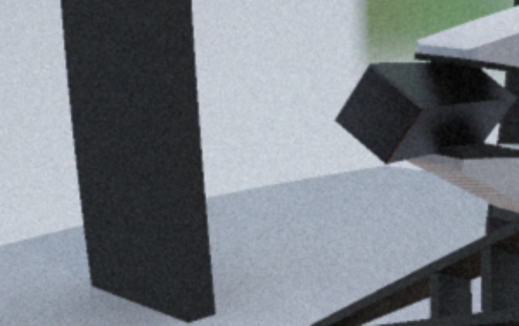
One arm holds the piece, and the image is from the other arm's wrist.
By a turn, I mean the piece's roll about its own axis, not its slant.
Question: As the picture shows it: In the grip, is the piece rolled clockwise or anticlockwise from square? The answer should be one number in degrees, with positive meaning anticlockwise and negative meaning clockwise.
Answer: -31
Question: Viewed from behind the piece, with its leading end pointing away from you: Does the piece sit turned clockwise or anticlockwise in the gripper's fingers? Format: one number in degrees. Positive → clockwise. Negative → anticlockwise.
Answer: -31
